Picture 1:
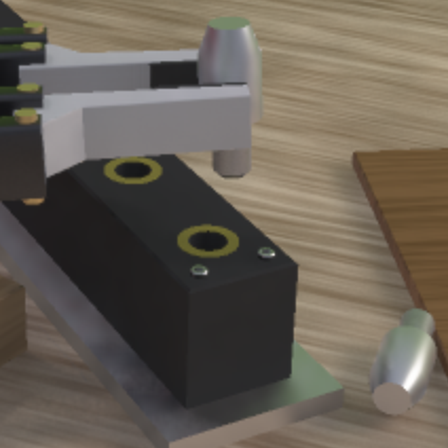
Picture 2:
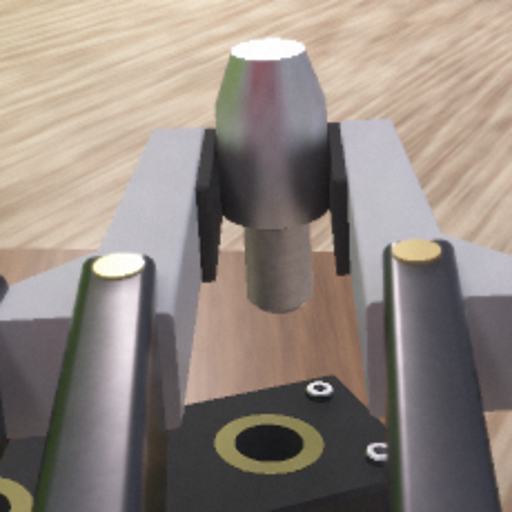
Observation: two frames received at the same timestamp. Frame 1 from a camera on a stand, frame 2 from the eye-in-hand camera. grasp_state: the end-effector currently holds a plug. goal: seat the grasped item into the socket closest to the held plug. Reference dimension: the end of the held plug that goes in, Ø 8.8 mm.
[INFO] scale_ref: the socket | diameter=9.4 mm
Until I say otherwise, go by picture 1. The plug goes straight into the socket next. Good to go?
Not yet. Swing the plug's top 3° to the right and 5° nearer to the camera, pivoting on its leading end. Shift the plug 5.0 mm to the left. Then guide it straight in.
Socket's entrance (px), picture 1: (208, 241)
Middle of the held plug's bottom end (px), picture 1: (232, 173)
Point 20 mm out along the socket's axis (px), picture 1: (210, 165)
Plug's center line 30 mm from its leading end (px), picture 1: (229, 47)
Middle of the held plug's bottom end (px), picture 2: (280, 302)
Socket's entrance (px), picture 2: (269, 443)
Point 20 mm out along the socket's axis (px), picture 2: (276, 306)
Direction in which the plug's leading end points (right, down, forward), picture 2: [0.03, 0.95, 0.31]
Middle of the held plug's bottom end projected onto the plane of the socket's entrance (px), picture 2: (274, 423)
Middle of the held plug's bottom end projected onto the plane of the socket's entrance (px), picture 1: (229, 242)
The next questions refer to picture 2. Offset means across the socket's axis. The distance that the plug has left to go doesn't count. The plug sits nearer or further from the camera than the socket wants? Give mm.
Further, 5.0 mm.
